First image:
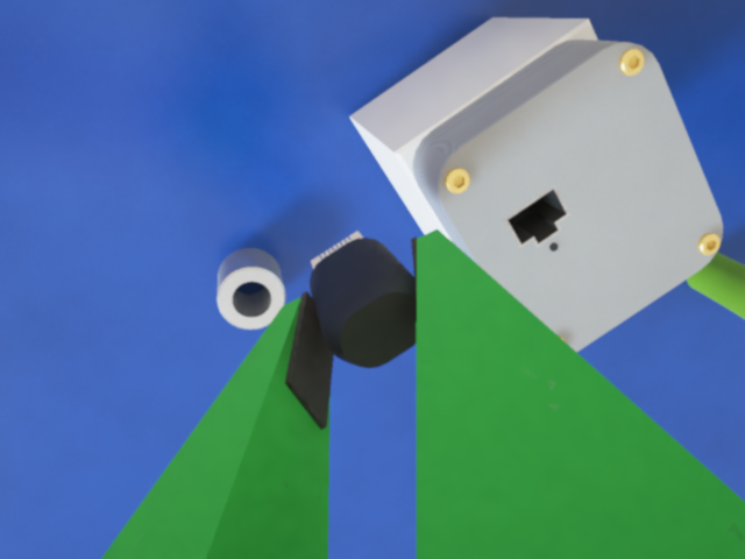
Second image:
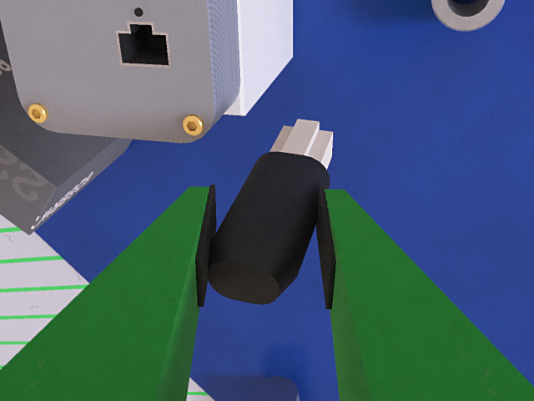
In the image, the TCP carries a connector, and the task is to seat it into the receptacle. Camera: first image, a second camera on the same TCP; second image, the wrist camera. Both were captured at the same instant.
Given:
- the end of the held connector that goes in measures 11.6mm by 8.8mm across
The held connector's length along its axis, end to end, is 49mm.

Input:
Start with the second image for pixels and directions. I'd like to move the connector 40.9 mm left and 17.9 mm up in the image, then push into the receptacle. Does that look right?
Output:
Not yet. Tilt the connector's back end 7 degrees up in the image, pivoting on its tip. Roll it 2 degrees counterclockwise, as seen from its back end. Then make that move, and push it straight in.
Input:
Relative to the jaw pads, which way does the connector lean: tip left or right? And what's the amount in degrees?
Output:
16 degrees right
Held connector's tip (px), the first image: (342, 258)
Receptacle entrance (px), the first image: (537, 217)
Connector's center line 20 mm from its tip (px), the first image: (355, 281)
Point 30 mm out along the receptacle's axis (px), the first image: (606, 261)
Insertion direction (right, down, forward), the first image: [-0.20, -0.35, 0.91]
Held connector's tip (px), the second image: (308, 140)
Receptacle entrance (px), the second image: (143, 49)
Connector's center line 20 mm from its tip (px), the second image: (286, 188)
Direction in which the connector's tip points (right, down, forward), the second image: [0.28, -0.57, 0.77]
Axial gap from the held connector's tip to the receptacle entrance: 2.6 mm
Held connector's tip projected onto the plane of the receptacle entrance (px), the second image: (310, 136)
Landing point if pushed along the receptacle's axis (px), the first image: (340, 254)
